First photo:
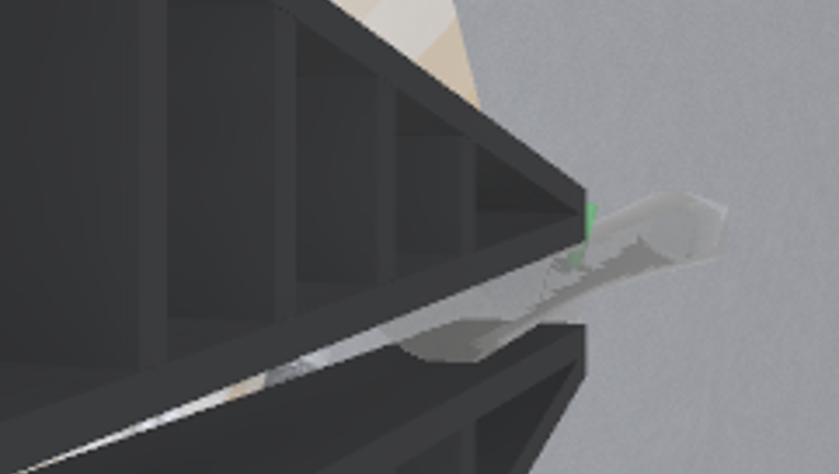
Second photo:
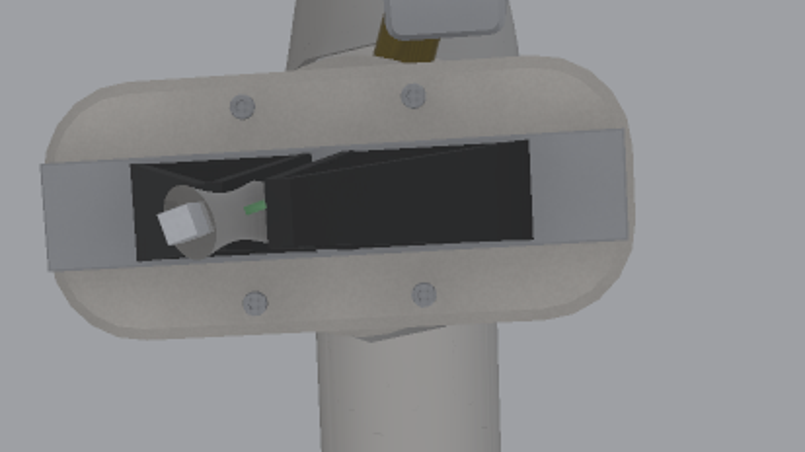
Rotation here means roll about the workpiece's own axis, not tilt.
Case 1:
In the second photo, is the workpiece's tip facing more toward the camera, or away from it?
Toward

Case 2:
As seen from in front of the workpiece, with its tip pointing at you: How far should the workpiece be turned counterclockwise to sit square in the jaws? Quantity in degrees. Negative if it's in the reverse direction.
-17

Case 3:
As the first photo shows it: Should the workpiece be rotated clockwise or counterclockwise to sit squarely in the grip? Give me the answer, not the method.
Counterclockwise

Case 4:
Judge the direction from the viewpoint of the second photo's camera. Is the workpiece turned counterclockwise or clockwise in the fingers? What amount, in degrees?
Counterclockwise, 17°

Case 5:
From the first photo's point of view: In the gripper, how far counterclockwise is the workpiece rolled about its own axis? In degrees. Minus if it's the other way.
-17
